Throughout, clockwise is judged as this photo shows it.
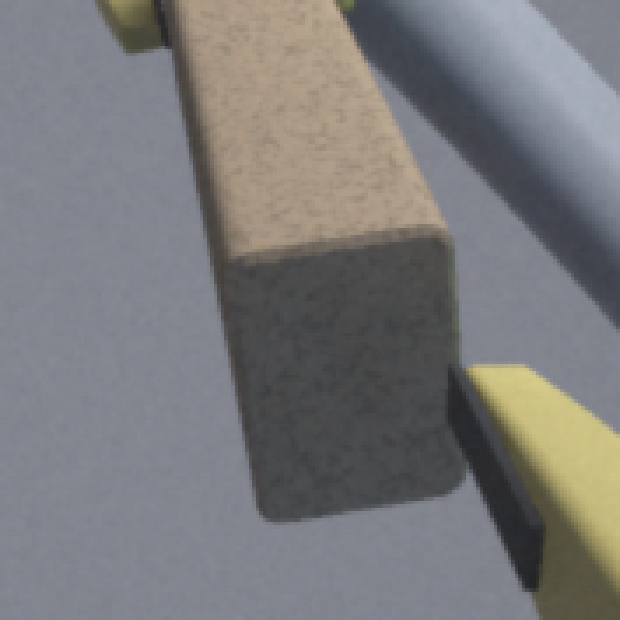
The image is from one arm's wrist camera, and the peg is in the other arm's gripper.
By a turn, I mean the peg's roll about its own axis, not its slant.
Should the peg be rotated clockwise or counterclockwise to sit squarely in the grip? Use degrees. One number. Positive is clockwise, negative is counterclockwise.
-3
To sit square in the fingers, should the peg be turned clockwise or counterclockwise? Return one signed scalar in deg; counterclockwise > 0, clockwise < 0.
3
